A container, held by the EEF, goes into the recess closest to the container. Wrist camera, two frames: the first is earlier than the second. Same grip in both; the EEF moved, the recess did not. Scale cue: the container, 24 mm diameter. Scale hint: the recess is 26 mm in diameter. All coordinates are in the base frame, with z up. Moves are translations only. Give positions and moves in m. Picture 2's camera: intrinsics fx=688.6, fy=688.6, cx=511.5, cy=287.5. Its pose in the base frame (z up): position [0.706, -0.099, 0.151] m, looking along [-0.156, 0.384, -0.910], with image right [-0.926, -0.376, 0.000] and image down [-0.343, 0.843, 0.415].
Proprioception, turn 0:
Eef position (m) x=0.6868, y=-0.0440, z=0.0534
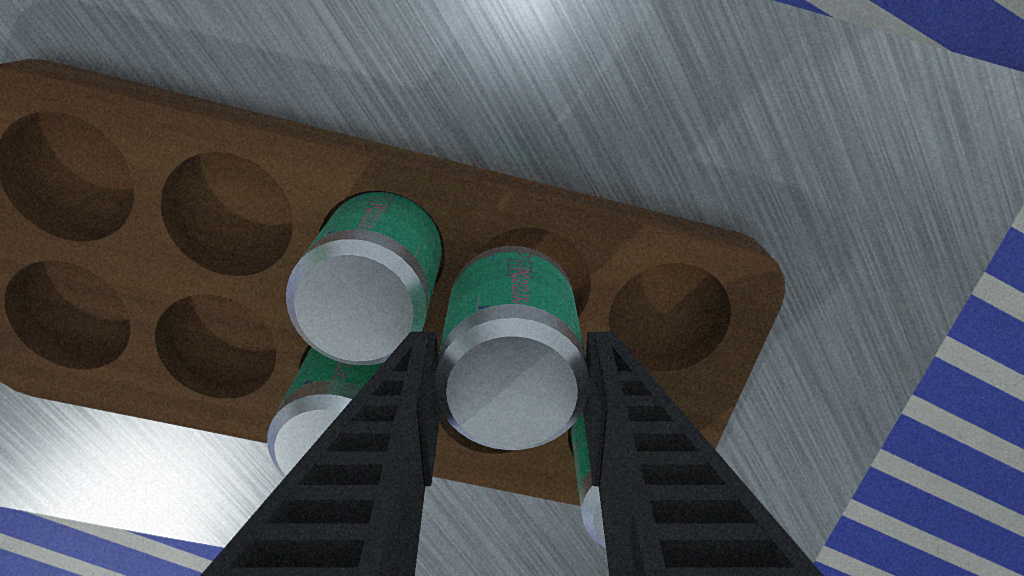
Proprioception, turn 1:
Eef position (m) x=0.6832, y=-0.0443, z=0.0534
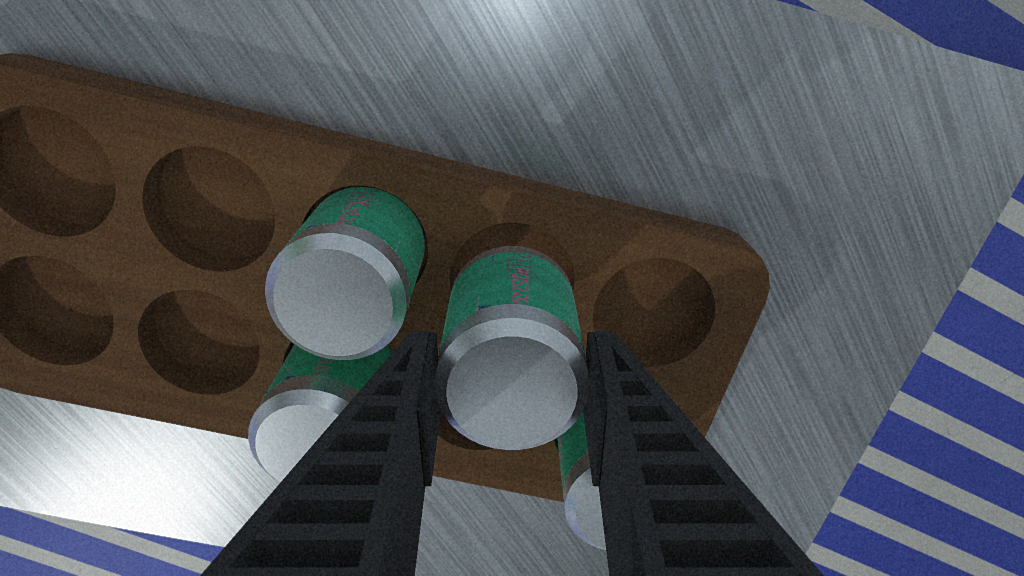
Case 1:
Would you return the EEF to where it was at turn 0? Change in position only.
x=0.0036, y=0.0003, z=0.0000

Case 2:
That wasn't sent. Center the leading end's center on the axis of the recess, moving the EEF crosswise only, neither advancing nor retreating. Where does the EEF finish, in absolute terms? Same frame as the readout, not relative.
x=0.6832, y=-0.0444, z=0.0534
